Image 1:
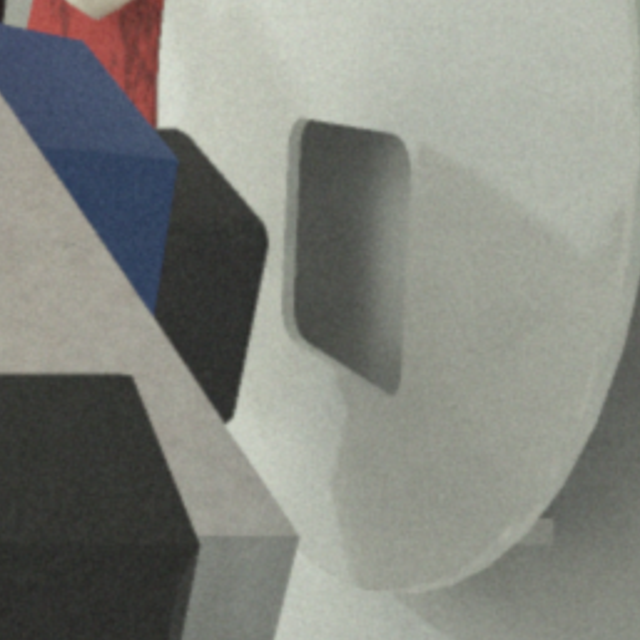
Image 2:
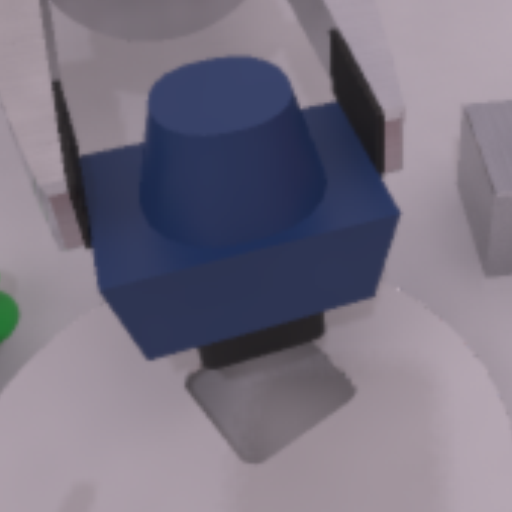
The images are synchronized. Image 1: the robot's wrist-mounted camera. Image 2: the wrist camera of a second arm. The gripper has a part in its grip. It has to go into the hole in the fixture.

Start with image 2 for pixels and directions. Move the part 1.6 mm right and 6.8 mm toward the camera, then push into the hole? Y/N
No. Tilt the part's tail end 3 degrees toward the camera, pivoting on its tip. Roll it 20 degrees counterclockwise, as seen from its tail end. Then make that move, and guide it straight in.
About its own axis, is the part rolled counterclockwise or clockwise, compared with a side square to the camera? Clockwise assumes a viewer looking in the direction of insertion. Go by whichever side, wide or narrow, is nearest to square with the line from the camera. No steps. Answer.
counterclockwise
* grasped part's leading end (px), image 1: (206, 270)
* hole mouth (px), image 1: (338, 247)
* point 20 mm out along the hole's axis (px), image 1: (185, 246)
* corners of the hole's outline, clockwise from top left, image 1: (289, 115), (413, 137), (399, 410), (280, 332)
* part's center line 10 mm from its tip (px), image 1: (126, 272)
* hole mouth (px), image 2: (269, 384)
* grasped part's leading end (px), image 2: (252, 311)
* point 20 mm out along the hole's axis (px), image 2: (262, 333)
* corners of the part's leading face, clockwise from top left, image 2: (184, 287), (293, 258), (324, 338), (206, 372)
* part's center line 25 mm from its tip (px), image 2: (241, 233)
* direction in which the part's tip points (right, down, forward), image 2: [-0.01, 0.79, 0.61]
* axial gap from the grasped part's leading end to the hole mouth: 19.7 mm
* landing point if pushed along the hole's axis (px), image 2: (260, 363)
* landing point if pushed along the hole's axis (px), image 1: (364, 271)
